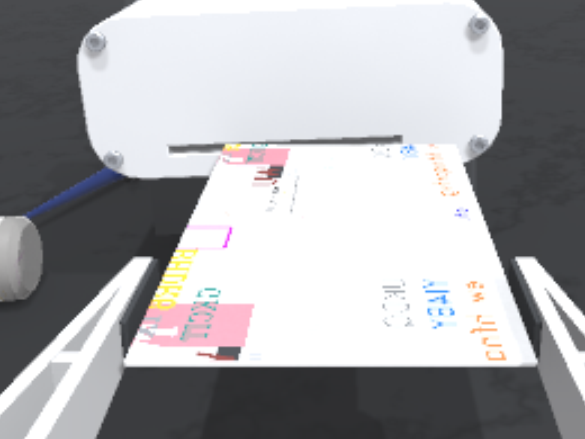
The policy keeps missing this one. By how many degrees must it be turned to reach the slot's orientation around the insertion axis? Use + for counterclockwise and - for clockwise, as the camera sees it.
3°
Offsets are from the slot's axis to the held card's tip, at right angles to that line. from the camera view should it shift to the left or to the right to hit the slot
to the left
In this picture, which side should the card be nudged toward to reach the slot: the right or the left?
It should be nudged toward the left.
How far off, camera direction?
2.4 mm too close to the camera.
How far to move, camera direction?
2.4 mm away from the camera.
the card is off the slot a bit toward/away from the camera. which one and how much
toward, 2.4 mm
